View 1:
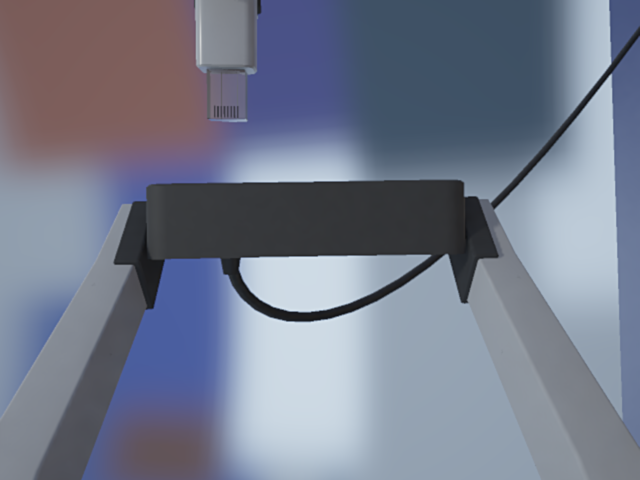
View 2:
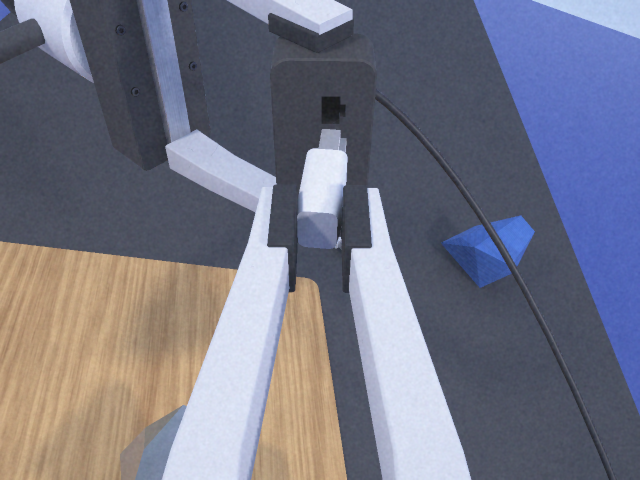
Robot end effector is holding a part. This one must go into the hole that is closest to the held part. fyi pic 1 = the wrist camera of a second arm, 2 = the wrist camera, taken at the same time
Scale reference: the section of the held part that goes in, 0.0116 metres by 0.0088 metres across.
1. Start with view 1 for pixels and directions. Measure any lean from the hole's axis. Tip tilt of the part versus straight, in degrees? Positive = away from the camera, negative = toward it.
+6°
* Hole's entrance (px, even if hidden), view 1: (229, 188)
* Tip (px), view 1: (227, 120)
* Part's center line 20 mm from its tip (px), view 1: (227, 53)
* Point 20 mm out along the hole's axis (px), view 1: (228, 123)
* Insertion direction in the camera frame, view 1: [0.02, 1.00, 0.02]
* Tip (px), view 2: (331, 142)
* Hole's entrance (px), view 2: (330, 110)
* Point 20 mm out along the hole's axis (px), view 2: (331, 140)
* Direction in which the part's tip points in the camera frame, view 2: [0.11, -0.72, 0.69]
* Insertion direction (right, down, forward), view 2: [0.01, -0.71, 0.71]
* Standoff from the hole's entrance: 21.1 mm
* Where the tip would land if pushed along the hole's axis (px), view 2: (330, 110)
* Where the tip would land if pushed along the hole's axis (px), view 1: (229, 188)
